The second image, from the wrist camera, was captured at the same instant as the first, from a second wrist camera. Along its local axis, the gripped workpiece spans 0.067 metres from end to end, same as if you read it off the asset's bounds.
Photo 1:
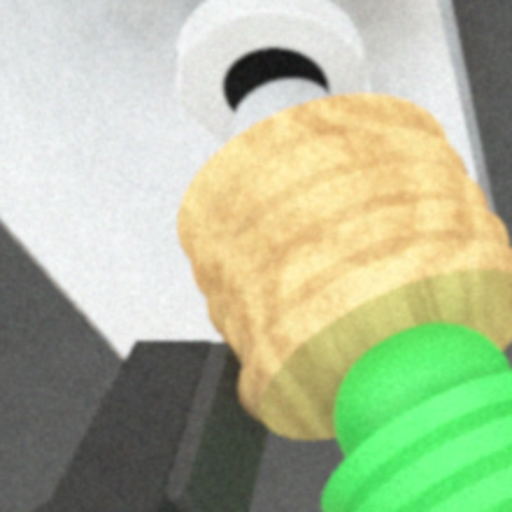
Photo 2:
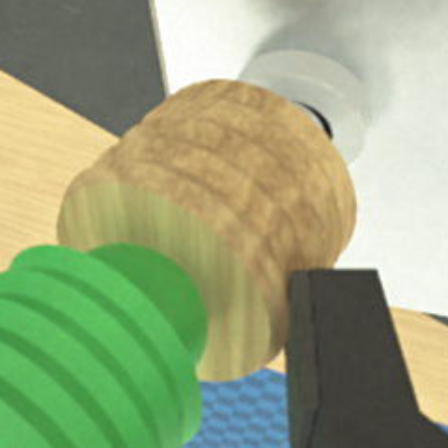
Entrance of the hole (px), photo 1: (277, 90)
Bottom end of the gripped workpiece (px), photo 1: (282, 115)
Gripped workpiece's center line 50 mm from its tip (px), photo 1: (456, 464)
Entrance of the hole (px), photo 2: (292, 131)
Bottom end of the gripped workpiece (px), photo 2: (290, 134)
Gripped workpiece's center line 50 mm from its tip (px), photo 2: (91, 364)
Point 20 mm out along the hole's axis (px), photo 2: (263, 228)
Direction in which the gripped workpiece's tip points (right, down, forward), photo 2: [0.49, -0.55, 0.68]
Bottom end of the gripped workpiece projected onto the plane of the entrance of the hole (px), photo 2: (293, 122)
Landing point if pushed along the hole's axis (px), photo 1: (280, 102)

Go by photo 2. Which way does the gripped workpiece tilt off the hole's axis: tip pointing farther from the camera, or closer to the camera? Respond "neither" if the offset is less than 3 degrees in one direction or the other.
Farther

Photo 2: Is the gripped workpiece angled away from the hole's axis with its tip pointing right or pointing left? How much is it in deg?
Right, 15 degrees

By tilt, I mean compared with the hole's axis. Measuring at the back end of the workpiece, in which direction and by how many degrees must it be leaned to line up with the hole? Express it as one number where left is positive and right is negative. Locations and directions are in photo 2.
-15°

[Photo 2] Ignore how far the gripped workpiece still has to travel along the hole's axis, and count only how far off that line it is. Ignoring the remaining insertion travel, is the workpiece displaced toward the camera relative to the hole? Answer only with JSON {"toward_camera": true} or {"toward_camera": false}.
{"toward_camera": true}

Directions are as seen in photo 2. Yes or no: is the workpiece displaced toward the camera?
Yes

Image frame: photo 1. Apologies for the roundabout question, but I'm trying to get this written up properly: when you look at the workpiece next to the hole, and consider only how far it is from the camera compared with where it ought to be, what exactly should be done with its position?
Move it closer to the camera

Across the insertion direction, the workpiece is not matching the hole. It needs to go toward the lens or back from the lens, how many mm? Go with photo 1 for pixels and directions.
Toward the lens, 1.9 mm.

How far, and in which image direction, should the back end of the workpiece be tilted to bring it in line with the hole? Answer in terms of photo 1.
15° to the left

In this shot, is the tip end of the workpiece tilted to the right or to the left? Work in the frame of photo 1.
It's tilted to the left.

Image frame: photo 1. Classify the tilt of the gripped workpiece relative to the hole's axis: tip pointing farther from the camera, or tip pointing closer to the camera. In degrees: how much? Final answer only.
Closer, 7 degrees

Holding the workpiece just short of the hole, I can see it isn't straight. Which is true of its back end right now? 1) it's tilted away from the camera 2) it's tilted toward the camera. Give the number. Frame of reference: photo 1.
1
